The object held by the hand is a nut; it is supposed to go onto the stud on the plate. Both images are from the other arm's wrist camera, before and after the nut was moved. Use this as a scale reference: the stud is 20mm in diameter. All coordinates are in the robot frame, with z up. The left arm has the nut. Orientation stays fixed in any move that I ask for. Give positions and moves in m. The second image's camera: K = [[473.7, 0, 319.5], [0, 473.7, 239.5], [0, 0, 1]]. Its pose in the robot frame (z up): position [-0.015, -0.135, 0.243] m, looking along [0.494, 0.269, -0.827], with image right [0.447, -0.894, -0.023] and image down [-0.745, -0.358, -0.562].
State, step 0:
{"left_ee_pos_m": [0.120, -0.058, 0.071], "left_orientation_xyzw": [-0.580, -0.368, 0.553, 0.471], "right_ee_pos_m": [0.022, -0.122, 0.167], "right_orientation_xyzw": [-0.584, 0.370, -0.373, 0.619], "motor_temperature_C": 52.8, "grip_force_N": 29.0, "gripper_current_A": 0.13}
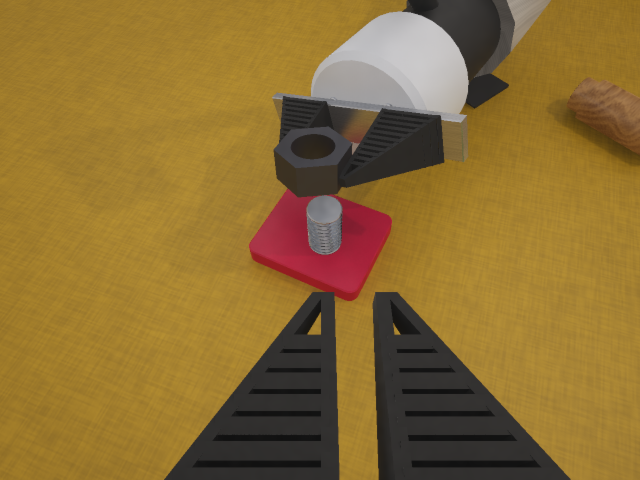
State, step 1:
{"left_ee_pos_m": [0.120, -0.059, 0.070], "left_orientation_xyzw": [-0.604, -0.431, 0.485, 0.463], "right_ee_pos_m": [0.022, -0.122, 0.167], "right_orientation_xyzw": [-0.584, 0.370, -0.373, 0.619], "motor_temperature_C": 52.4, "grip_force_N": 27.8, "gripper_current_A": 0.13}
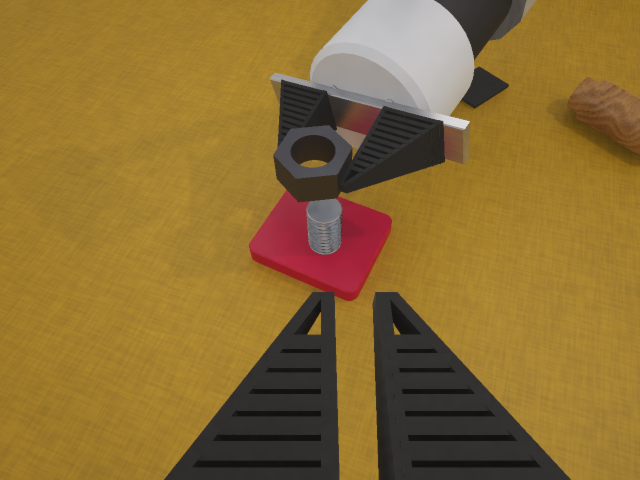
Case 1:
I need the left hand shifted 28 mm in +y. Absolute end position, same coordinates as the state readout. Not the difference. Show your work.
Now at [0.120, -0.059, 0.070]
Move by [0.000, 0.028, 0.000]
x: 0.120 + 0.000 = 0.120
y: -0.059 + 0.028 = -0.031
z: 0.070 + 0.000 = 0.070
Answer: [0.120, -0.031, 0.070]

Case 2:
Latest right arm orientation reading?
[-0.584, 0.370, -0.373, 0.619]

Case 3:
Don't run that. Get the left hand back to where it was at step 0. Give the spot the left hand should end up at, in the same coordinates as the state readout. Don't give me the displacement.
[0.120, -0.058, 0.071]

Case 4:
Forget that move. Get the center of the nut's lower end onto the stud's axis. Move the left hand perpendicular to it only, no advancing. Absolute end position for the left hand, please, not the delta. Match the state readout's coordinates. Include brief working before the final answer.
Now at [0.120, -0.059, 0.070]
Move by [0.001, -0.005, 0.000]
x: 0.120 + 0.001 = 0.121
y: -0.059 - 0.005 = -0.064
z: 0.070 + 0.000 = 0.070
Answer: [0.121, -0.064, 0.070]
